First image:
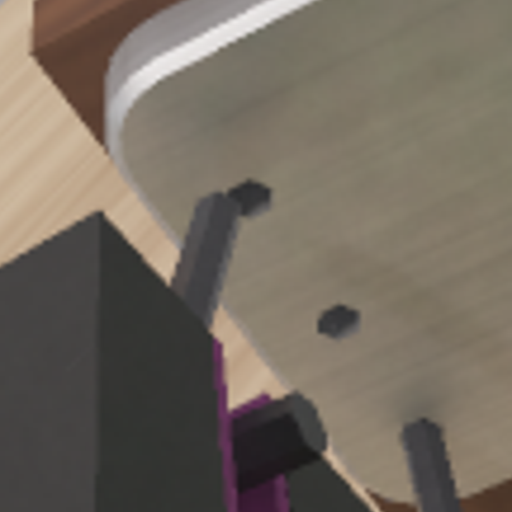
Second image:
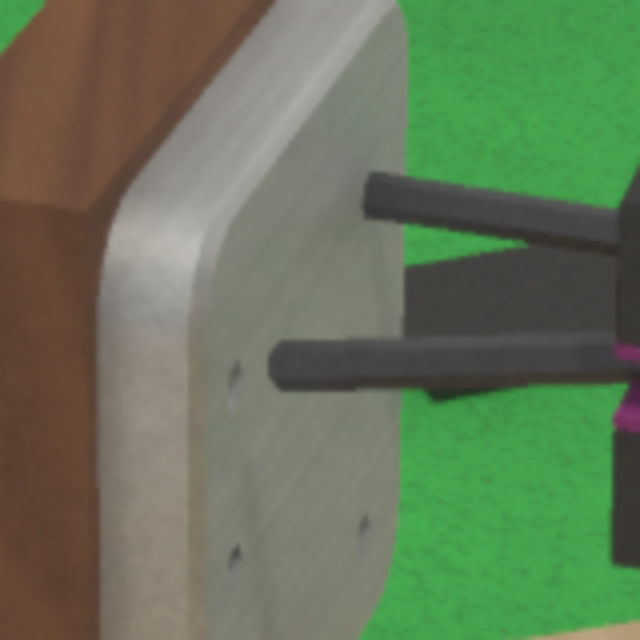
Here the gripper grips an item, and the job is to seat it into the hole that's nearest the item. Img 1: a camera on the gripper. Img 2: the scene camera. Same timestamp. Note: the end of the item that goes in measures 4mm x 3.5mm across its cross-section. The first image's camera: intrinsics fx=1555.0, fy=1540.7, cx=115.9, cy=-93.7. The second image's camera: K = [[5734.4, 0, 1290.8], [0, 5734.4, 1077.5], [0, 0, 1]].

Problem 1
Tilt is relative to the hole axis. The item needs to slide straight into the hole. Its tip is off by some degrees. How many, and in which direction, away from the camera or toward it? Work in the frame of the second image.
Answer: 12 degrees, away from the camera.
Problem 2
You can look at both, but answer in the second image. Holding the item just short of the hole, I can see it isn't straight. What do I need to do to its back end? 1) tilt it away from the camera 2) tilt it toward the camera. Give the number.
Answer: 1
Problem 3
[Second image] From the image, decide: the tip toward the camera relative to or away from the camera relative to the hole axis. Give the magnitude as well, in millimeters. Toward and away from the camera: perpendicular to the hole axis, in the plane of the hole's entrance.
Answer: 3 mm toward
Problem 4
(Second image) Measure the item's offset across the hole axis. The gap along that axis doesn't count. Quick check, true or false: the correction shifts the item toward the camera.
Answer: False
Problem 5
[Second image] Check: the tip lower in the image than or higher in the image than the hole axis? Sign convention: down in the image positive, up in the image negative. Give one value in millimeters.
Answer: -2
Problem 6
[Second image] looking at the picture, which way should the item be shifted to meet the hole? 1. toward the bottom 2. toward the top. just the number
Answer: 1
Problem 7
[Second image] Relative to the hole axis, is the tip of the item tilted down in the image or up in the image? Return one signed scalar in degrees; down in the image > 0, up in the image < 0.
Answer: +9
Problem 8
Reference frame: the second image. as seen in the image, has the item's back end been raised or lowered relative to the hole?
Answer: it's been raised.
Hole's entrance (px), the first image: [250, 199]
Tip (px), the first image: [219, 210]
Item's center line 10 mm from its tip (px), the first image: [200, 272]
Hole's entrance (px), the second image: [234, 386]
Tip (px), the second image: [277, 366]
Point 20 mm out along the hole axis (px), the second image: [483, 425]
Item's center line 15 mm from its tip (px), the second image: [455, 362]
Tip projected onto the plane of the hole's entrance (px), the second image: [228, 359]
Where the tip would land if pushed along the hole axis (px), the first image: [216, 182]
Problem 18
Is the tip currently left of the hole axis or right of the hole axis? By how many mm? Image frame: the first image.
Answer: 3 mm left
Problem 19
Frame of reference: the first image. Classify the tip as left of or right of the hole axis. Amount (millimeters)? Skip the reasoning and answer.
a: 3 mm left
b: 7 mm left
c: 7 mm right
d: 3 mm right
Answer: a
